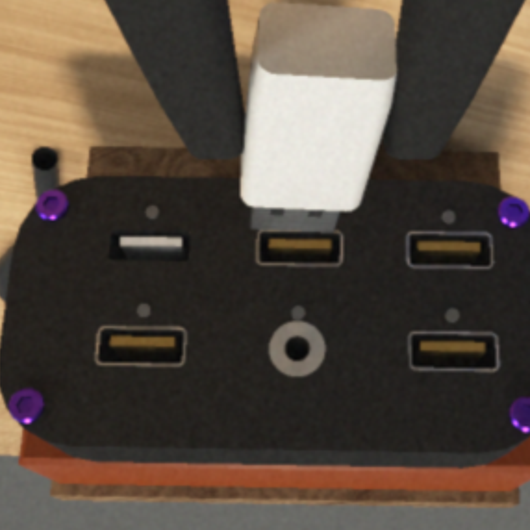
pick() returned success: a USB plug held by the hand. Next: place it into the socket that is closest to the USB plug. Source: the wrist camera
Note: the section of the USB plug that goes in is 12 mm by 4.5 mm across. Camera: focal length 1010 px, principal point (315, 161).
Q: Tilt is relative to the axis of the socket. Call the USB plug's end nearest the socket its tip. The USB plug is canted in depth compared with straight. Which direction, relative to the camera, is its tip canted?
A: Toward the camera
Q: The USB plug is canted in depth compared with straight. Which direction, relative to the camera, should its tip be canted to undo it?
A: Away from the camera
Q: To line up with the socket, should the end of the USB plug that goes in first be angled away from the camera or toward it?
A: away
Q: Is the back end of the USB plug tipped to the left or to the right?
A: right
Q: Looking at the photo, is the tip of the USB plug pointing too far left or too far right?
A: It's pointing too far left.
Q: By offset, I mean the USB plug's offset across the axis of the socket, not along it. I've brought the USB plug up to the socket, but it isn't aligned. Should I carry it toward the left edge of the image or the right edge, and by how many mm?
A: The right edge, 1 mm
